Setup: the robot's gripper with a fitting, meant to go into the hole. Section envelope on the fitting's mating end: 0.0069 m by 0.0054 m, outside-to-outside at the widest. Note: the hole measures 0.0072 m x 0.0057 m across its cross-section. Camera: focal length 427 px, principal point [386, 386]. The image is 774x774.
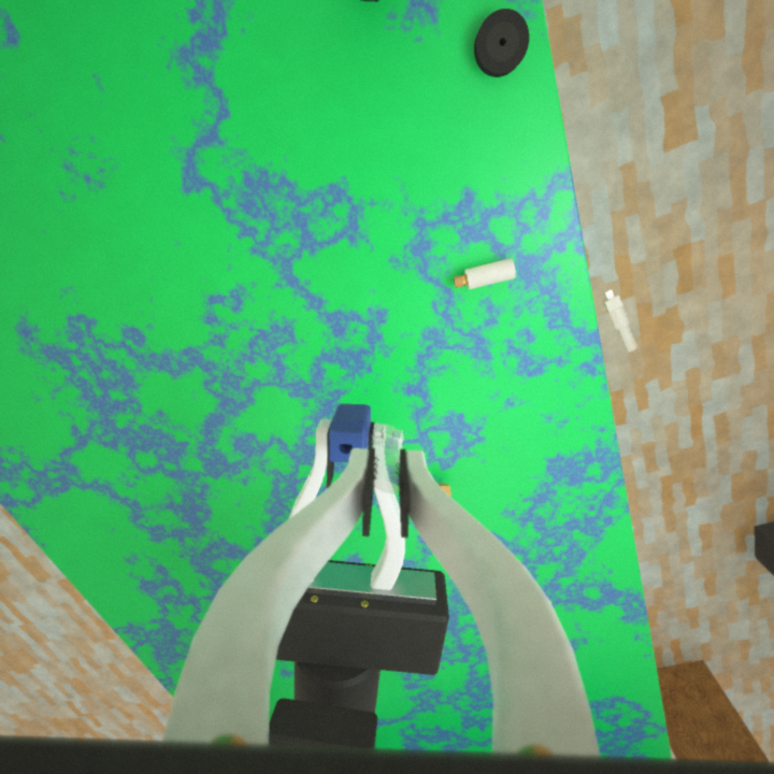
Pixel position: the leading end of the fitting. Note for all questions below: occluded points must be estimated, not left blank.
[387, 428]
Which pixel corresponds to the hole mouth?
[345, 447]
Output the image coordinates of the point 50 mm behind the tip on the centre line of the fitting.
[387, 465]
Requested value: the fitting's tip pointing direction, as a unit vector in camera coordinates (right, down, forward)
[0.01, -0.21, 0.98]
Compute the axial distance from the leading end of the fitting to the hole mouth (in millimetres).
0.3 mm
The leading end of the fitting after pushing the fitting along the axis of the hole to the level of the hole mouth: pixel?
[387, 428]
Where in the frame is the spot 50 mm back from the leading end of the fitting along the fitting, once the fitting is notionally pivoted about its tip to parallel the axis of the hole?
[383, 476]
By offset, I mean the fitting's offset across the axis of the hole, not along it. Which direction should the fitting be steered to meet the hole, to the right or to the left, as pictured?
It should be steered to the left.
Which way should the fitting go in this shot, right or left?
It should go left.
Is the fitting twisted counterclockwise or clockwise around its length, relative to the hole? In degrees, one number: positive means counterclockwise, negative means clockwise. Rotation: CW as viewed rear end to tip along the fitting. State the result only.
-16
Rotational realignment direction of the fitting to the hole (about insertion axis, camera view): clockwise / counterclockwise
counterclockwise
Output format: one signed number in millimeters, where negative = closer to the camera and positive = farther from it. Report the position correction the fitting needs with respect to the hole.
15.8
